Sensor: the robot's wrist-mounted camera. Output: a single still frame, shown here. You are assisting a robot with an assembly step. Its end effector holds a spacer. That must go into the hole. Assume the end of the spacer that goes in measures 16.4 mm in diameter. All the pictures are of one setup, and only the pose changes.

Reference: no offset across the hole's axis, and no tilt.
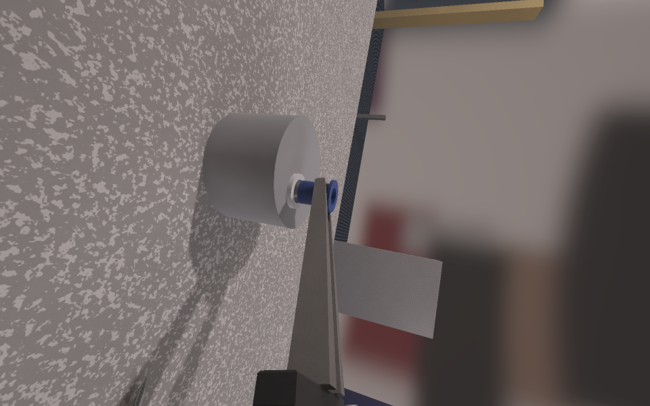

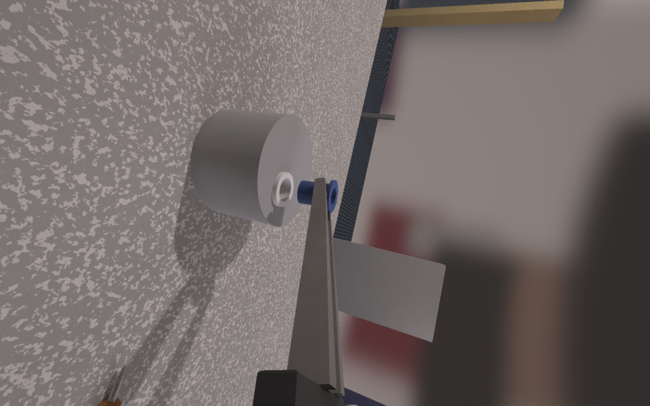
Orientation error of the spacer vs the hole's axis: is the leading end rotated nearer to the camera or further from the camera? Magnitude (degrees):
1° nearer

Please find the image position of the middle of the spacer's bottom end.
(302, 191)

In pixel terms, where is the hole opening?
(285, 189)

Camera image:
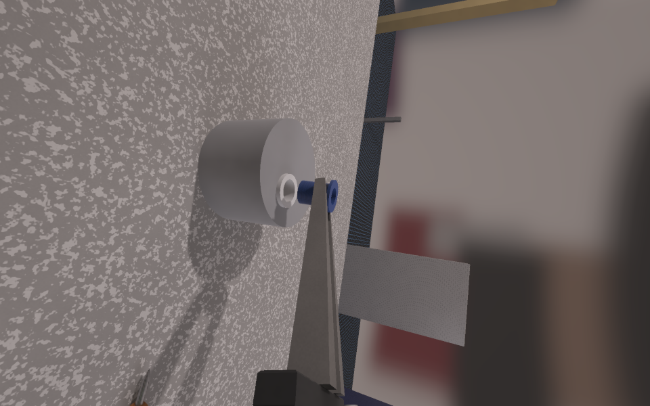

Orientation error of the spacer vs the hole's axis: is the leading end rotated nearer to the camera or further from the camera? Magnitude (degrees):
5° nearer

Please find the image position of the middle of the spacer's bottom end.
(302, 191)

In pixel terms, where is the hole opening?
(289, 190)

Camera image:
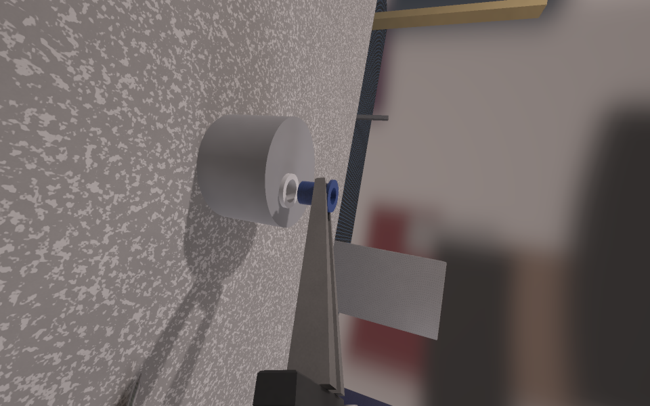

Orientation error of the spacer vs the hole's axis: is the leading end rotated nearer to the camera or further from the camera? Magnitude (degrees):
2° further

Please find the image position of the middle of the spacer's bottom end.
(302, 192)

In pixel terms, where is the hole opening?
(291, 191)

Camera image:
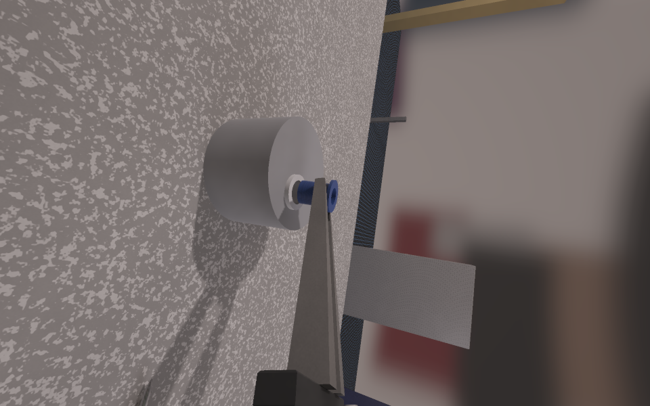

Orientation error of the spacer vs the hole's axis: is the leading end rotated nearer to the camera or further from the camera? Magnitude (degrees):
6° nearer

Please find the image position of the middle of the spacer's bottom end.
(302, 191)

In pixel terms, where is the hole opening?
(297, 192)

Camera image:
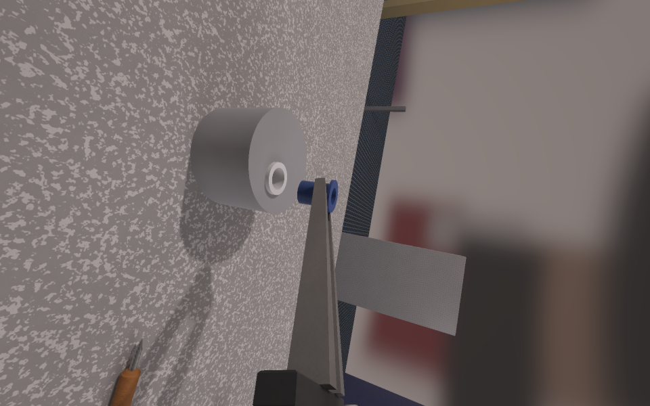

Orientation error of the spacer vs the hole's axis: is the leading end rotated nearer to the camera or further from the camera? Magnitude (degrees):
5° nearer

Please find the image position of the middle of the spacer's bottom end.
(302, 191)

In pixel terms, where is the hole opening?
(278, 178)

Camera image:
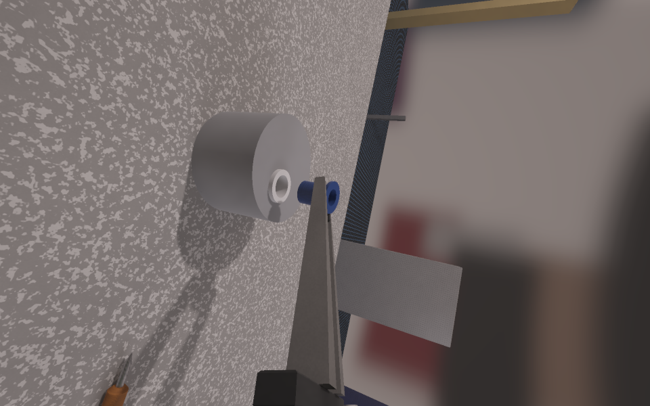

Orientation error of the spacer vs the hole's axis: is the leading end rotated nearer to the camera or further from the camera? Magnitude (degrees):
6° further

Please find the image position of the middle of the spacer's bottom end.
(303, 192)

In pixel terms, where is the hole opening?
(282, 186)

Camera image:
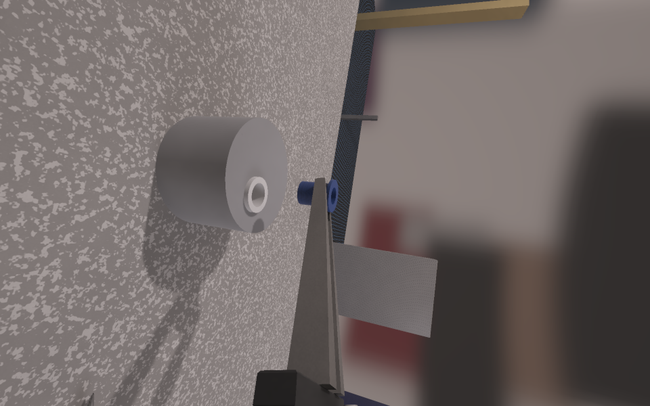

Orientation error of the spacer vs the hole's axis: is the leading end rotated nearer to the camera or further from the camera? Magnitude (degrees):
2° further

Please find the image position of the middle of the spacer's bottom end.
(302, 192)

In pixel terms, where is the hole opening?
(258, 195)
